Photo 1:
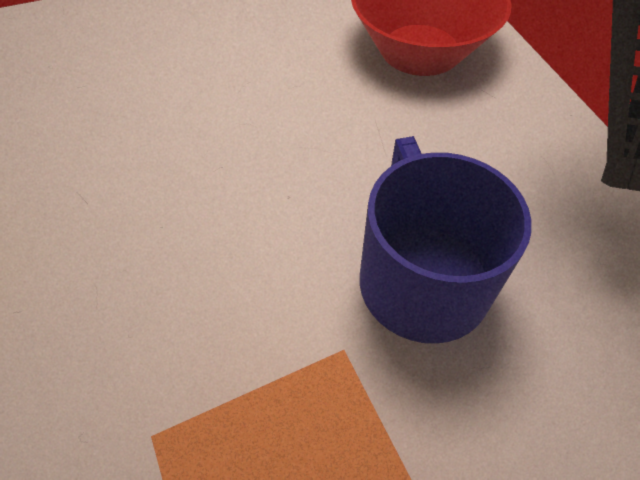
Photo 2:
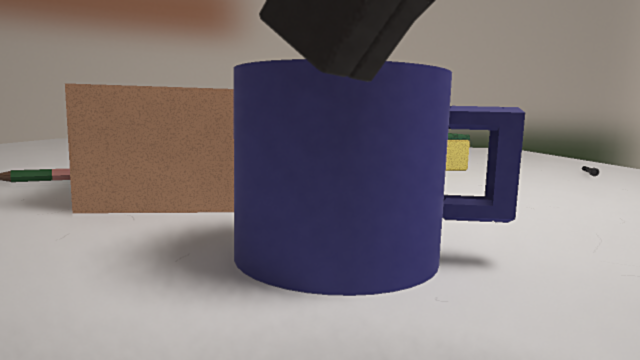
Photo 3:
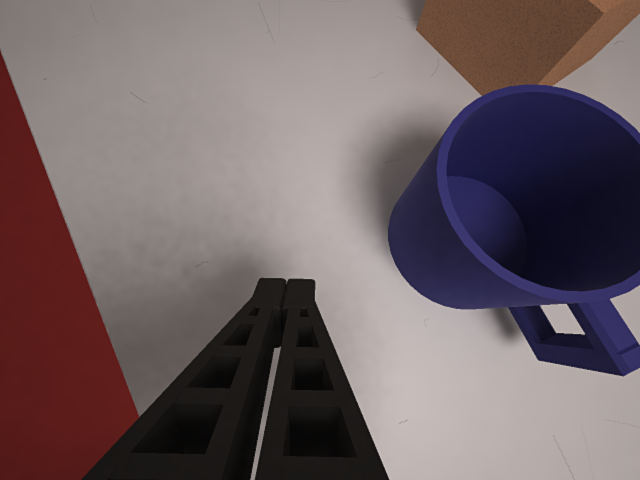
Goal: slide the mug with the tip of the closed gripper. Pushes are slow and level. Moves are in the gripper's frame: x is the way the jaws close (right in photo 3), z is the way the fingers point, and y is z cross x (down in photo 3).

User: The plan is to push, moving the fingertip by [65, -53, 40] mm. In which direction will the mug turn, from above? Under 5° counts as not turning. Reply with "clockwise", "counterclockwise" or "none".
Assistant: clockwise
